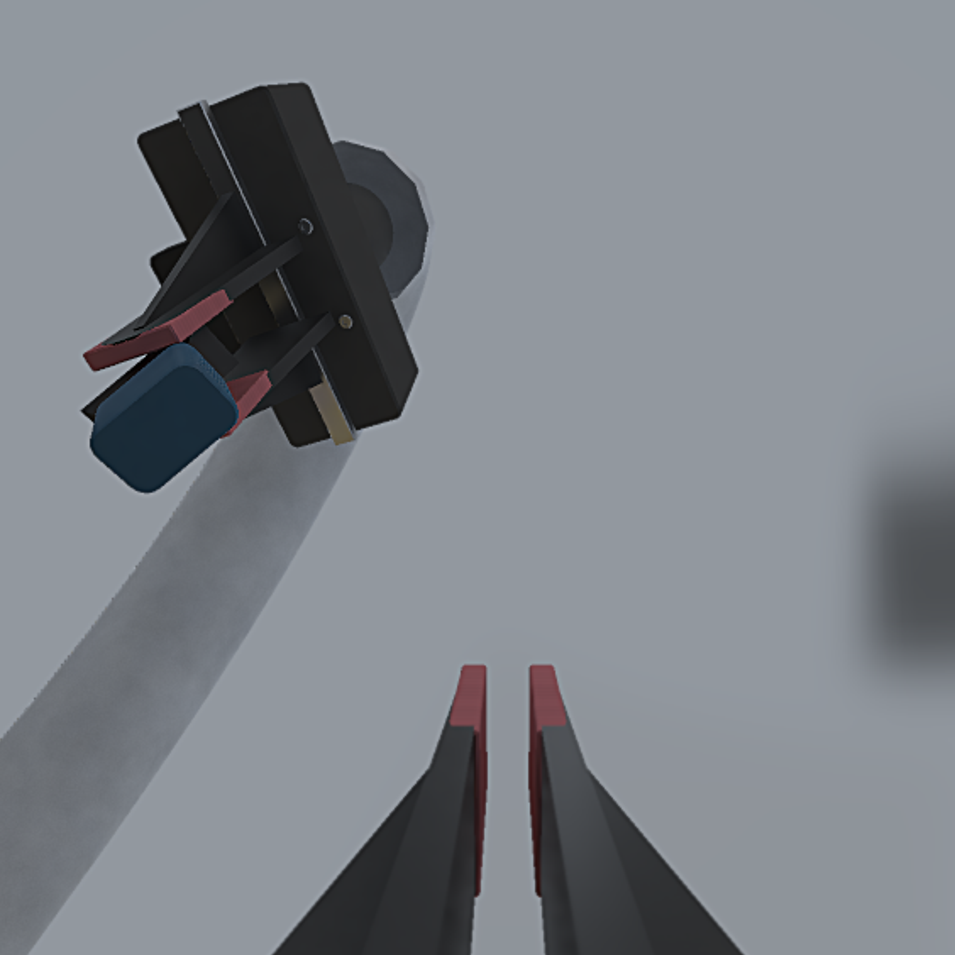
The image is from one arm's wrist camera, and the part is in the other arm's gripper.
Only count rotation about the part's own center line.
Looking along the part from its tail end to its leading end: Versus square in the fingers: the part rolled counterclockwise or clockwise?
clockwise

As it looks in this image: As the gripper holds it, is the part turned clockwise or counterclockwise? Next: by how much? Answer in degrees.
15.7° counterclockwise

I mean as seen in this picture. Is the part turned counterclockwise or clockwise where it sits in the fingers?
counterclockwise

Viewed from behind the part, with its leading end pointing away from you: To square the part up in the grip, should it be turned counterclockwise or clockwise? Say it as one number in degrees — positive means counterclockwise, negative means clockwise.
15.7
